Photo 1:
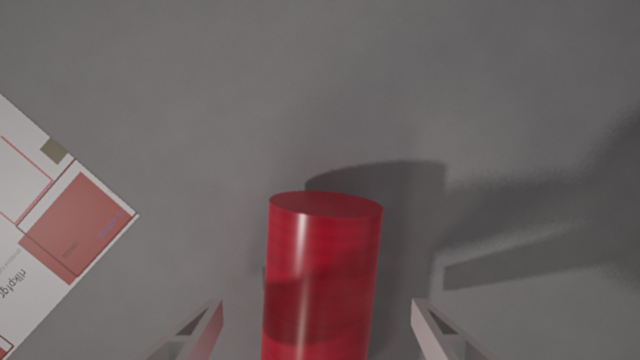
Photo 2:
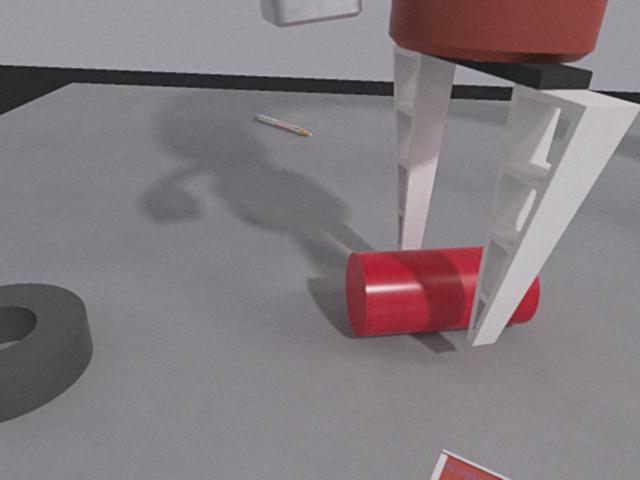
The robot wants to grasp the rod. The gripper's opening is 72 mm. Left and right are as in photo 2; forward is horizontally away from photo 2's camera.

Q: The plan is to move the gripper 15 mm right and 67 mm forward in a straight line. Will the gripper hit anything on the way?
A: Yes.
